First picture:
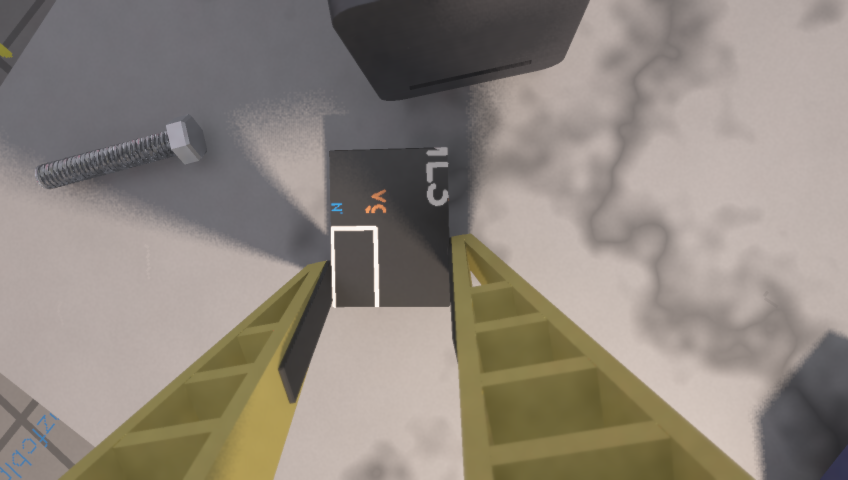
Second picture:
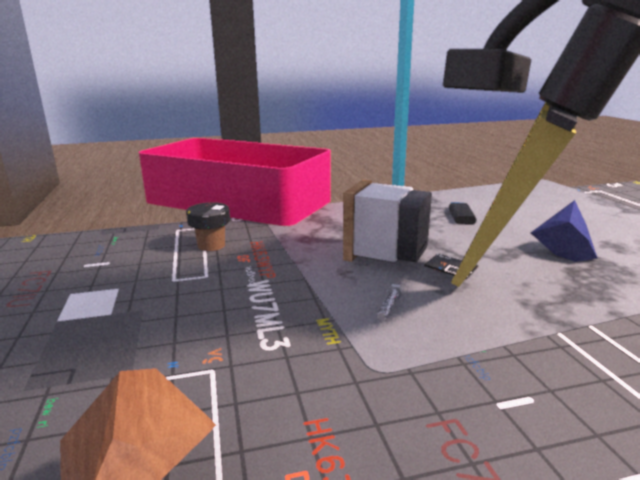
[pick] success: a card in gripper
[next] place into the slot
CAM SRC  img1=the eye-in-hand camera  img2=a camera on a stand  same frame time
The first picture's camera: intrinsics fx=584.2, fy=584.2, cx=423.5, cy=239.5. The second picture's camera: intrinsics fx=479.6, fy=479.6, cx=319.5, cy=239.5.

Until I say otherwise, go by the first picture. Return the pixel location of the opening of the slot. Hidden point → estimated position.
(469, 75)
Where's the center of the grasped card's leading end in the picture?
(388, 149)
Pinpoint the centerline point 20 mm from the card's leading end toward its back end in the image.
(390, 247)
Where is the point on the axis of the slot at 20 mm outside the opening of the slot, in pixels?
(488, 173)
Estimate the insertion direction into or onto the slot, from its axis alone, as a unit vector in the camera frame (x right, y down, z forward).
[-0.18, -0.98, 0.04]
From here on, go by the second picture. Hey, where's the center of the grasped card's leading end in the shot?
(430, 259)
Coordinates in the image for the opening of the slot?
(422, 247)
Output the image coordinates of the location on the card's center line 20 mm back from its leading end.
(456, 267)
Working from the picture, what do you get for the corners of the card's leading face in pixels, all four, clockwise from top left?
(424, 263), (437, 252), (436, 255), (423, 266)
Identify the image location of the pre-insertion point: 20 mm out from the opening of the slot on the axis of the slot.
(448, 251)
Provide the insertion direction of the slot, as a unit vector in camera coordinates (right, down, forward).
[-0.90, -0.15, 0.40]
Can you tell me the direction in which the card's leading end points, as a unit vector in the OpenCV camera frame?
[-0.81, -0.26, 0.52]
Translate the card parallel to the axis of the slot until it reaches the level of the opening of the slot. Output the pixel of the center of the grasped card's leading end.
(416, 257)
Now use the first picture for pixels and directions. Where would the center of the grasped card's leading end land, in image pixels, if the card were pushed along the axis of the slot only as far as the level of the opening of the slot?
(378, 96)
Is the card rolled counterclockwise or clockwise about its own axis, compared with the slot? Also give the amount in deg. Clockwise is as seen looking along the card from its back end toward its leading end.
0 degrees
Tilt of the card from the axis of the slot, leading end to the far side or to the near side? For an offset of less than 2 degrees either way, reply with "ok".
Near side
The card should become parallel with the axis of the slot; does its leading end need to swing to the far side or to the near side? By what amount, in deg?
4 degrees to the far side
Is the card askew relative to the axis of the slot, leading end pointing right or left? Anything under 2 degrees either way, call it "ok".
Right
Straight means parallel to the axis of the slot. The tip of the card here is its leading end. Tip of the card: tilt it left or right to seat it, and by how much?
Left by 10°
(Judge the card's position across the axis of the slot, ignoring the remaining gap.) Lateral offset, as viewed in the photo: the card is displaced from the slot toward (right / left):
Left
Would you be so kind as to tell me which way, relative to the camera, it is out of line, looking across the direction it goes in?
Away from the camera
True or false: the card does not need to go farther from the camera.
True
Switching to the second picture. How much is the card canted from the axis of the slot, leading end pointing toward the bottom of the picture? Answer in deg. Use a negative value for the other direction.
-7
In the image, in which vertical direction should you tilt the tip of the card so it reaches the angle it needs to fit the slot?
Down
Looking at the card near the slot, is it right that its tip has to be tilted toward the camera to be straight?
Yes
